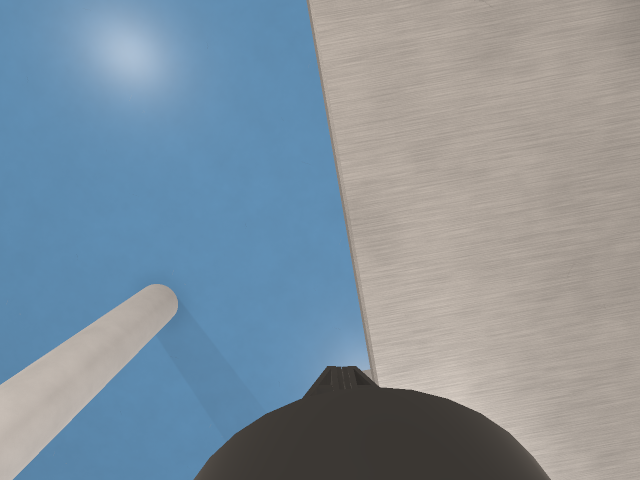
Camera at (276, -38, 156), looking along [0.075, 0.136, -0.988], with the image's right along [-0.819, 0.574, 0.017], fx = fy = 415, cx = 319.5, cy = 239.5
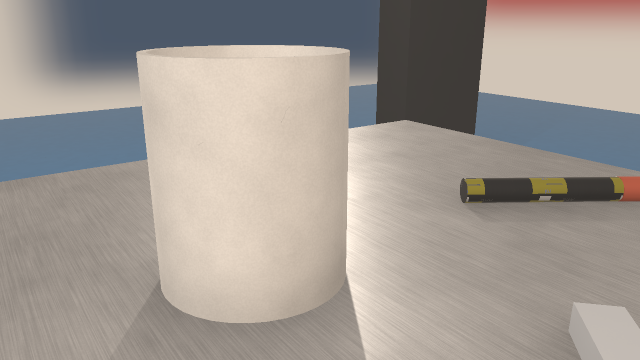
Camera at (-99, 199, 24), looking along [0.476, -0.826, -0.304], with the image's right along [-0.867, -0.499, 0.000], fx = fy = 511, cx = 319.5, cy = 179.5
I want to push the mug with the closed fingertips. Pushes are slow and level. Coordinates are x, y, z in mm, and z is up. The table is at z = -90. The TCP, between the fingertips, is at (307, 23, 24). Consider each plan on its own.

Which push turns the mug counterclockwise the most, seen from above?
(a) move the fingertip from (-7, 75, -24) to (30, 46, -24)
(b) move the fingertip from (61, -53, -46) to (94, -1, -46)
(b)
